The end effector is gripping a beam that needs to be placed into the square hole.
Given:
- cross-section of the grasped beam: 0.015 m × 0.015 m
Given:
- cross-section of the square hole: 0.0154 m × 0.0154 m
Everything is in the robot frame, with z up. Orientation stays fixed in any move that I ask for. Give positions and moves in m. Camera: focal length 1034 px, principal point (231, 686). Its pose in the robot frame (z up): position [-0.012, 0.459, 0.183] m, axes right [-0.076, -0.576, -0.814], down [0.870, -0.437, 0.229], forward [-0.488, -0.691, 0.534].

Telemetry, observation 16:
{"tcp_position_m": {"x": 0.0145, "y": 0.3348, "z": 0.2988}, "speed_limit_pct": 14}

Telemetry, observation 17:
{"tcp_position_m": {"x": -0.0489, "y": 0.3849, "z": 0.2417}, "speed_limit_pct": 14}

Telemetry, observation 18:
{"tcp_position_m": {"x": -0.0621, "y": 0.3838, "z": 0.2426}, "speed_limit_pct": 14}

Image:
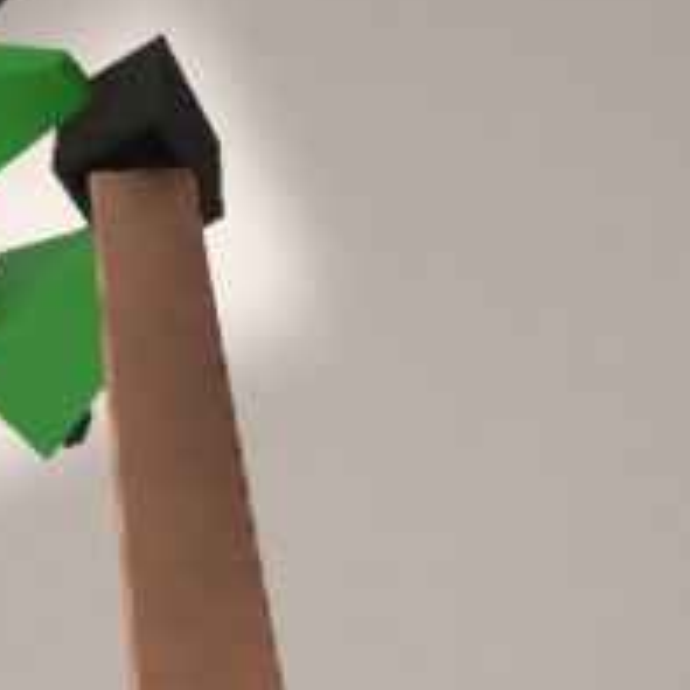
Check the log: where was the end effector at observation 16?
{"x": 0.0145, "y": 0.3348, "z": 0.2988}

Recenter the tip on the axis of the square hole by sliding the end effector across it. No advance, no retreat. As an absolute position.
{"x": -0.0622, "y": 0.3854, "z": 0.2423}
